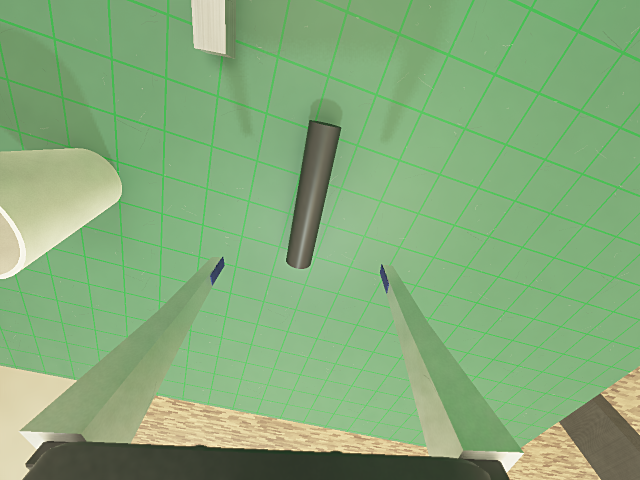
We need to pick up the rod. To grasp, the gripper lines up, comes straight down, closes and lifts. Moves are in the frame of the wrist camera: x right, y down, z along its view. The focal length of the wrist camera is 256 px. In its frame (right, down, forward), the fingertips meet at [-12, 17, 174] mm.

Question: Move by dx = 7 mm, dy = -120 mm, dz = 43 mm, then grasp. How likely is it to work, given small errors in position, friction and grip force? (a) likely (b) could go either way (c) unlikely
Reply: c

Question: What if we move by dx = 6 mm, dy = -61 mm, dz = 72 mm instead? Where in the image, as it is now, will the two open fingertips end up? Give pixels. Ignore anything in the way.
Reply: [259, 190] and [369, 196]

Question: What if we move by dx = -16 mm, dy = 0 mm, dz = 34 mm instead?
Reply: [220, 257] and [351, 263]

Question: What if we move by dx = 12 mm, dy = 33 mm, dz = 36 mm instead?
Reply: [255, 297] and [384, 303]

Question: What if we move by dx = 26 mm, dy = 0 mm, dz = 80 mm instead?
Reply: [280, 254] and [387, 259]
